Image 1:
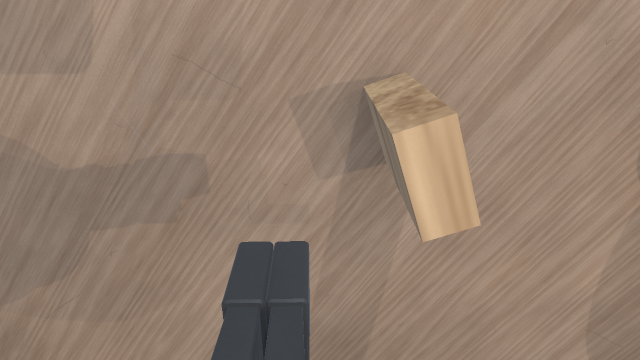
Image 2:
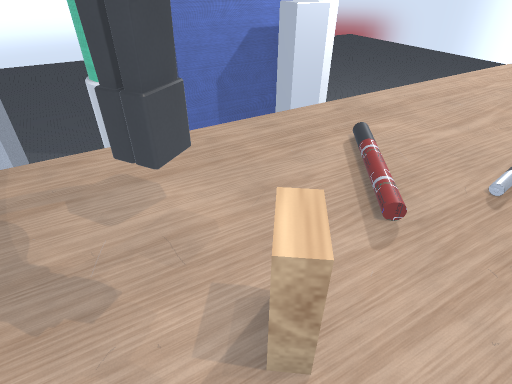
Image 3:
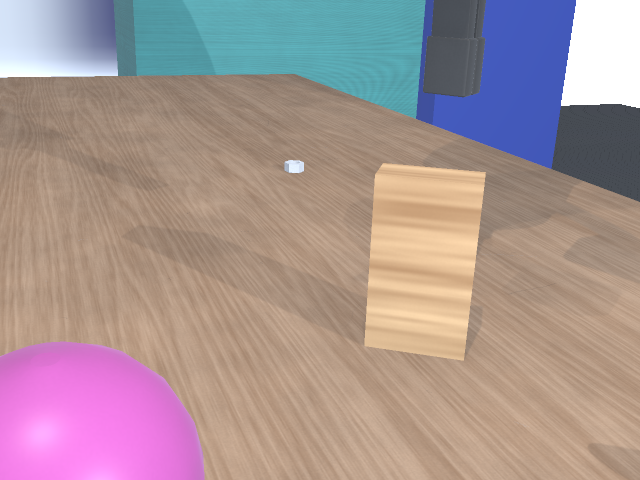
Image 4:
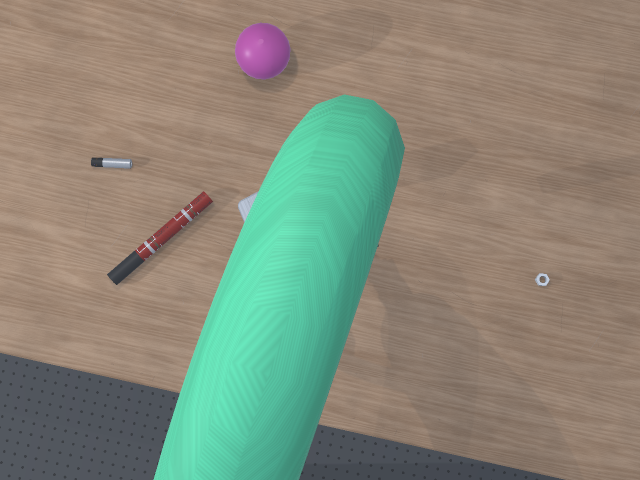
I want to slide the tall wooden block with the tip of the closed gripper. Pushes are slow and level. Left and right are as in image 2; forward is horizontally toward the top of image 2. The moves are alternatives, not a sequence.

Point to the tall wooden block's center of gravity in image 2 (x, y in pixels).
[294, 282]

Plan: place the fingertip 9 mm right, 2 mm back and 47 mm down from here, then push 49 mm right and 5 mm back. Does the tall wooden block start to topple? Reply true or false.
true

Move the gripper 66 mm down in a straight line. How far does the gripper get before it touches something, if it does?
All the way

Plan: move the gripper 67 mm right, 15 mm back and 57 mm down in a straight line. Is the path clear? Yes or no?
No

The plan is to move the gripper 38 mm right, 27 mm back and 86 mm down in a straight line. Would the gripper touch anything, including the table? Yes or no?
Yes
